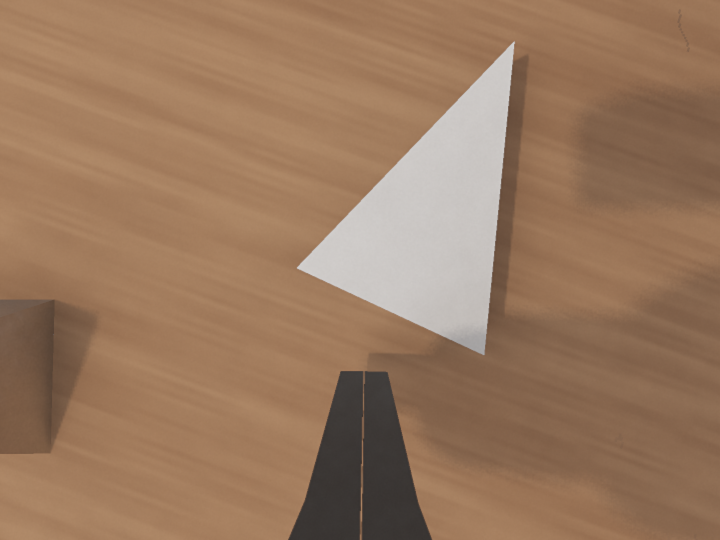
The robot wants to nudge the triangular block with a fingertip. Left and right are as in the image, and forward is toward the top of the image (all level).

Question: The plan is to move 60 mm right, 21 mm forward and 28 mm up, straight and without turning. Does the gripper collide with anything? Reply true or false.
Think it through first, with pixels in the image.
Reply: Path of the gripper's tip: [363, 380] to [670, 294]
Height above the table: 11 mm to 40 mm
Nothing is in the way.
Answer: false
